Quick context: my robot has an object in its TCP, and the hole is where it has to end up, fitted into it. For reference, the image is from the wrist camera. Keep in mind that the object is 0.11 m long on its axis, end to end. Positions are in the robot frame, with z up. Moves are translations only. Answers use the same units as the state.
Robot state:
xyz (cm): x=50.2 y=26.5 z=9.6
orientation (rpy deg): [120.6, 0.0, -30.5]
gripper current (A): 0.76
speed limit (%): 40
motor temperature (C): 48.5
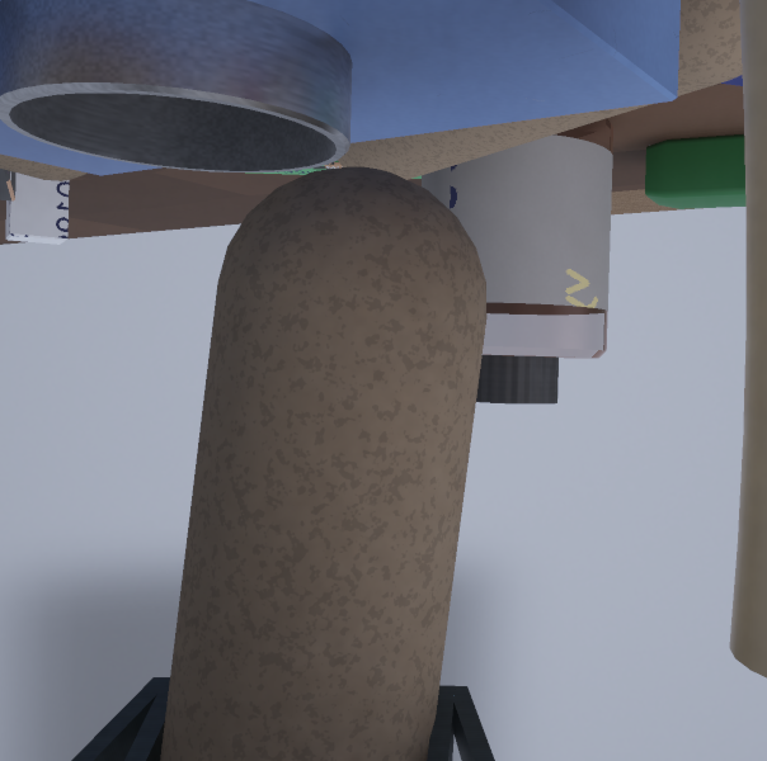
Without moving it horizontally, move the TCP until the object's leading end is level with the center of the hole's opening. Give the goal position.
x=50.2 y=26.5 z=9.3
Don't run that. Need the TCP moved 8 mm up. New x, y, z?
x=50.2 y=26.5 z=10.4
